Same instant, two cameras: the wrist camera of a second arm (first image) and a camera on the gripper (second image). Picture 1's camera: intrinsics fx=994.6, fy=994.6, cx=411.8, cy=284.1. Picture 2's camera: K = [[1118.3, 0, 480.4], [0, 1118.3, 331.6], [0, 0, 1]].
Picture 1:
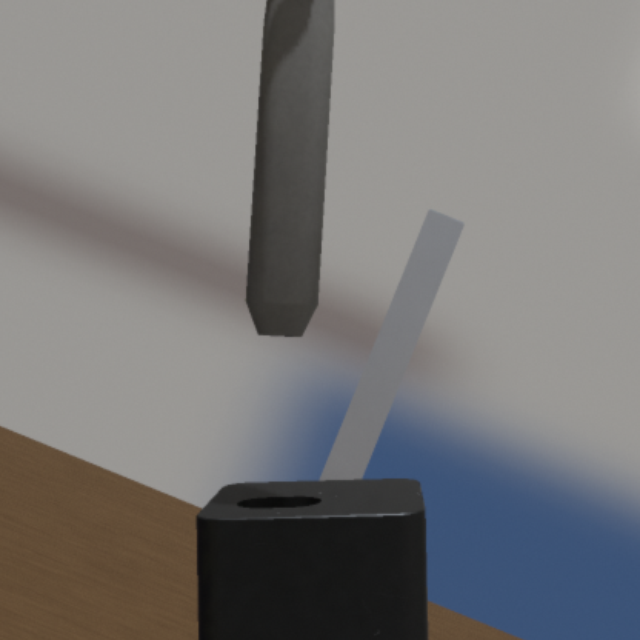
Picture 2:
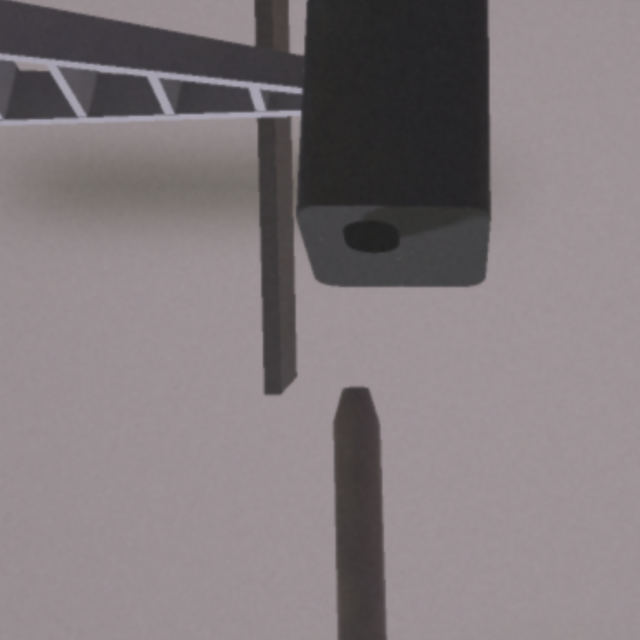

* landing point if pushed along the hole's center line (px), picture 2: [360, 239]
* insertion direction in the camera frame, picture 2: [-0.01, -0.95, 0.33]
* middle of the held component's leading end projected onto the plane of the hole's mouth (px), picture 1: [283, 504]
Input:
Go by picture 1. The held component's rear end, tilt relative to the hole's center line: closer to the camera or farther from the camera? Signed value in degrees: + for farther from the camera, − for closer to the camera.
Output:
2
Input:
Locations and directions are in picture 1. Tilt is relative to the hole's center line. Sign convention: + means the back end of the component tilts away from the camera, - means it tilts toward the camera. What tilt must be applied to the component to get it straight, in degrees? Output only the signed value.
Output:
-2
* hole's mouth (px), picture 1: [279, 502]
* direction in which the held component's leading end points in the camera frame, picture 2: [-0.05, -0.97, 0.25]
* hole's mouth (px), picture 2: [371, 237]
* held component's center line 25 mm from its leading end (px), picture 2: [361, 601]
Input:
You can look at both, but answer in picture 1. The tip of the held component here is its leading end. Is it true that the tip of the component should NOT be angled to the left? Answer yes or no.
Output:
yes
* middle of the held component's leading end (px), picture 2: [356, 391]
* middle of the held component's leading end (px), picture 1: [279, 336]
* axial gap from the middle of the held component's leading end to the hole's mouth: 20 mm
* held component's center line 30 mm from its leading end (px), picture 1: [295, 92]
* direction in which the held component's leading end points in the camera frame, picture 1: [-0.05, 1.00, -0.08]
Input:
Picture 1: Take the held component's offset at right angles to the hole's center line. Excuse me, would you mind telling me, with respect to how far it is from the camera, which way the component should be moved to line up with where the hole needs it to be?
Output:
Farther from the camera
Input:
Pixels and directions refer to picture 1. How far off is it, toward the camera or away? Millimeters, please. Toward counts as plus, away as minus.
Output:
+1 mm
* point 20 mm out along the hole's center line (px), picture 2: [367, 387]
